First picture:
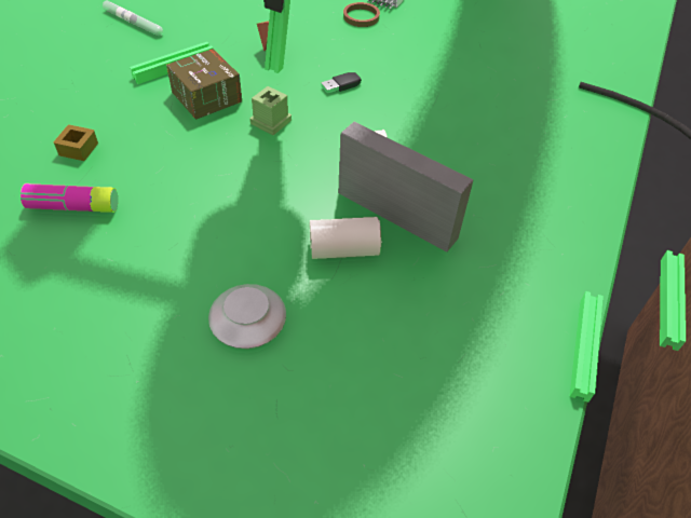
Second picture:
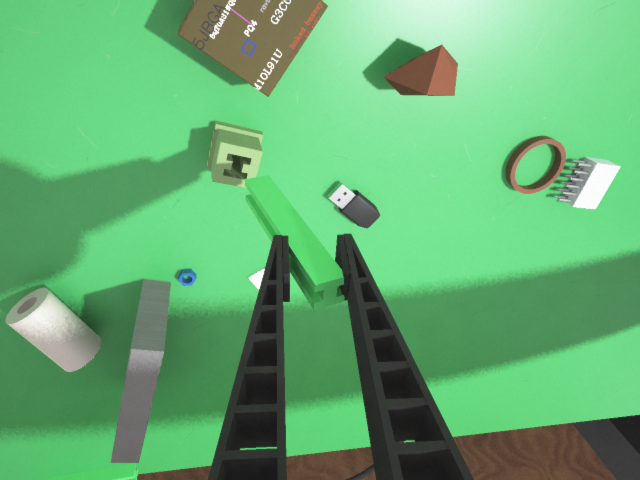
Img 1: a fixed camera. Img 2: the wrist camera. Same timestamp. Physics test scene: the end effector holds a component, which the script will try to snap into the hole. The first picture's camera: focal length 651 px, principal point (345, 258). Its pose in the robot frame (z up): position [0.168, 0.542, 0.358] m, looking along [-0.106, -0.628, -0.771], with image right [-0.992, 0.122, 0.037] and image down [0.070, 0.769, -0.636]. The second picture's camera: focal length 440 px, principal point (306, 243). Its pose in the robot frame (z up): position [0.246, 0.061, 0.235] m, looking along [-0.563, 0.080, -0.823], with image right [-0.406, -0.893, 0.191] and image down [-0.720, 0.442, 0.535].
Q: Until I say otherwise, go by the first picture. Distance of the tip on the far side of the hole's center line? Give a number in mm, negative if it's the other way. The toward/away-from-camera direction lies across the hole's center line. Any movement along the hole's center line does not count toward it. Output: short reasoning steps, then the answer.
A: The first picture: tip at (274, 69), hole at (269, 96)
The second picture: tip at (257, 188), hole at (237, 166)
Let g be the gap along the axis, d the offset away from the first picture's camera, and s the offset to the right in the first picture
s ≈ 4.9 mm
In the first picture it looks 21.3 mm out along the axis: 0.8 g + 0.59 d = 21.3
In the second picture it looks 7.6 mm across the axis (right is positive): 0.94 d + 0.35 s = 7.6
Solving: g = 22.0 mm, d = 6.3 mm
So: 6.3
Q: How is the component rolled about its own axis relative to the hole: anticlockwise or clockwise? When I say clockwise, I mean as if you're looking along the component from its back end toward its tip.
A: anticlockwise
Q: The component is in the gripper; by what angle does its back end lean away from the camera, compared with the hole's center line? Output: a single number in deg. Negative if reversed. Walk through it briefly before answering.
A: If it were straight, the component would be seen about 56° from end-on
It's seen about 66° from end-on
Its back end leans 66 - 56 = 10° further from the camera, so its tip points nearer to the camera
So: 10
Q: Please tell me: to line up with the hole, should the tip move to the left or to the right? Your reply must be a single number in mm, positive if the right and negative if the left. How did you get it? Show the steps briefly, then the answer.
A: Tip at (274, 69), hole at (269, 96)
Gap along the axis ≈ 21.9 mm
Pushed straight in, it lands at (275, 91)
Its miss has a component of 6.0 px to the right
Scale that way ≈ 1.21 px/mm
Offset = 6.0 / 1.21 = 5.0 mm
So: -5.0
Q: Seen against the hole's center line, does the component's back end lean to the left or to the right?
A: right
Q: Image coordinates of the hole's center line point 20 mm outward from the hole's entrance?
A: (268, 75)
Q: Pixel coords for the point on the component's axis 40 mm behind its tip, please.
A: (278, 20)
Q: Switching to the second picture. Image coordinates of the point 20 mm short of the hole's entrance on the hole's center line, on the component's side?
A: (239, 183)
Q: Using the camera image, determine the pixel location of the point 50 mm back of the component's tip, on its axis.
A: (299, 248)
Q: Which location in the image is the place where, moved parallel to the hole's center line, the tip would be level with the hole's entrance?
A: (252, 169)
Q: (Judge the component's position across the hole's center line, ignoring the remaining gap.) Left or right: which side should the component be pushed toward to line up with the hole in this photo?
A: left
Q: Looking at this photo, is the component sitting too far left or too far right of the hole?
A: It's sitting too far right.
